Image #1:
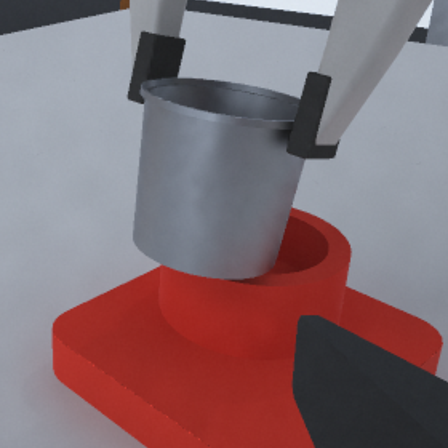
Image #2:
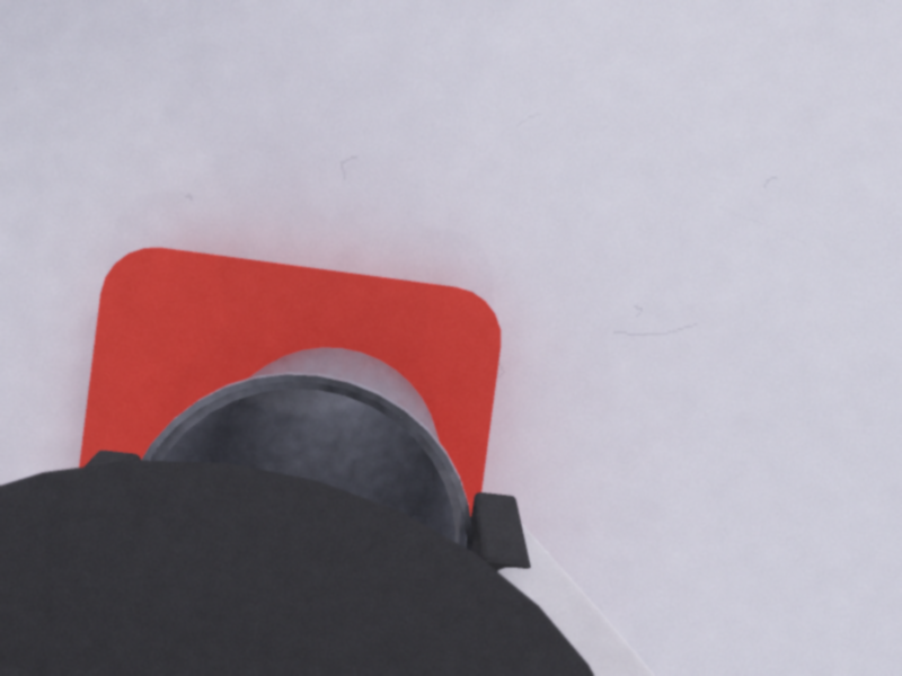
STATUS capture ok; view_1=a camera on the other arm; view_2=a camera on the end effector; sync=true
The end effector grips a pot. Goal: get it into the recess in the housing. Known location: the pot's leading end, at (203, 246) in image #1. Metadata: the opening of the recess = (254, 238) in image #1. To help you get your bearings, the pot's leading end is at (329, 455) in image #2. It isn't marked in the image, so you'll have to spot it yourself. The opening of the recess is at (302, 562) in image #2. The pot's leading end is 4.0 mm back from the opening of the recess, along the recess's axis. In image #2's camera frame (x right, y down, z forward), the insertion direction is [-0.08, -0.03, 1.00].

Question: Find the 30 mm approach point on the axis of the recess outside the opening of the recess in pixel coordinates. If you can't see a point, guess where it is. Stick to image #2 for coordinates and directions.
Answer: (286, 612)

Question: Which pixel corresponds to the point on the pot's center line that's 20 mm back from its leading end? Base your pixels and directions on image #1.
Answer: (214, 185)

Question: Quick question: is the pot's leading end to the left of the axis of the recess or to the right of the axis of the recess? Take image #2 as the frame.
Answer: Right

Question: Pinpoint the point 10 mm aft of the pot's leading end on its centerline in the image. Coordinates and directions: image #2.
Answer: (323, 470)

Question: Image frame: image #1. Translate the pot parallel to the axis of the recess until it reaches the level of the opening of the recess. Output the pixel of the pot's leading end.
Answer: (202, 257)

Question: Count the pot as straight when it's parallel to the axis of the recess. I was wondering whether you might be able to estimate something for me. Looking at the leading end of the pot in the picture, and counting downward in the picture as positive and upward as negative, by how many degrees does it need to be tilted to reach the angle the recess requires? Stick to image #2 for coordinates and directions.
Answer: +7°

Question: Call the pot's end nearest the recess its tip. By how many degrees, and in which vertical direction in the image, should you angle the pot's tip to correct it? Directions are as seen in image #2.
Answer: 7° down

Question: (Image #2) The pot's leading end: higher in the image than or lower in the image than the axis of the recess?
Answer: Higher

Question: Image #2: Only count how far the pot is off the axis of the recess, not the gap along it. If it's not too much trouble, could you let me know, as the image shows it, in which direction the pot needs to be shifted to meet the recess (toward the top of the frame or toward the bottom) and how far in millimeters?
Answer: Toward the bottom of the frame, 22.5 mm

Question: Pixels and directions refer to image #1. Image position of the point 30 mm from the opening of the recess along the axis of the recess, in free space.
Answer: (264, 151)

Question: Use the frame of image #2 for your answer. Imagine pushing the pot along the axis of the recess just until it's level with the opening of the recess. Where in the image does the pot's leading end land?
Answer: (330, 452)
